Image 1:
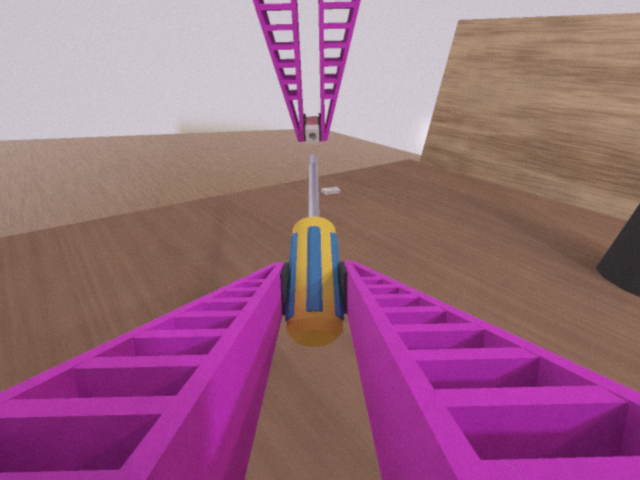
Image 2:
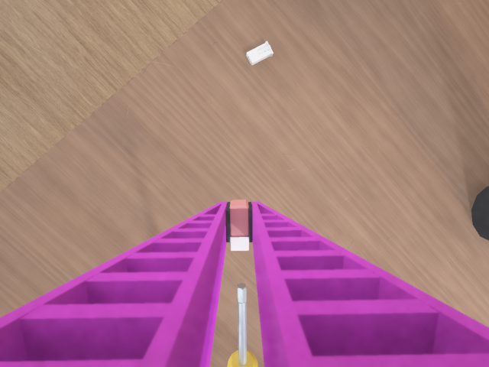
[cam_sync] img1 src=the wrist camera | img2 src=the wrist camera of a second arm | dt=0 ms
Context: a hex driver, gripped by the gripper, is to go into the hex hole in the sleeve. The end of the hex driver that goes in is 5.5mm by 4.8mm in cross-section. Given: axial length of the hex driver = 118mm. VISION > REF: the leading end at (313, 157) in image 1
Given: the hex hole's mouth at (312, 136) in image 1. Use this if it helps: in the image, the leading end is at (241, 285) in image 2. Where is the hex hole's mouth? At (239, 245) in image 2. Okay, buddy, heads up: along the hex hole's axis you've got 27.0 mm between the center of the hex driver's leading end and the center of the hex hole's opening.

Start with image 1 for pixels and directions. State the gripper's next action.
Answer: Tilt the hex driver's tail end 2.3° closer to the camera, pivoting on its leading end. Turn it 9.1° counterclockwise, as seen from its tail end. Shift the hex driver 0.7 mm left and 1.3 mm closer to the camera. Then guide it straight in.
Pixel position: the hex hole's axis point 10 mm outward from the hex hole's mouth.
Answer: (312, 143)
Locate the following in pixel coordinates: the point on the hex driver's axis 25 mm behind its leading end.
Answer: (313, 181)
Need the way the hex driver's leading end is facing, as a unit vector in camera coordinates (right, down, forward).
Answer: [-0.02, -0.73, 0.68]
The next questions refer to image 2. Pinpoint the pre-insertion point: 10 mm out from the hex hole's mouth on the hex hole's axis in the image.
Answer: (240, 261)
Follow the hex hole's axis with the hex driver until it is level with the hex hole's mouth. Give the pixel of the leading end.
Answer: (241, 243)
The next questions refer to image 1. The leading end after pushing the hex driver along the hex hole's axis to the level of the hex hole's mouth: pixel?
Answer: (313, 138)
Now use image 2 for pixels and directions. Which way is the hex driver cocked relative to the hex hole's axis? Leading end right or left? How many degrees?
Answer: 0.0°
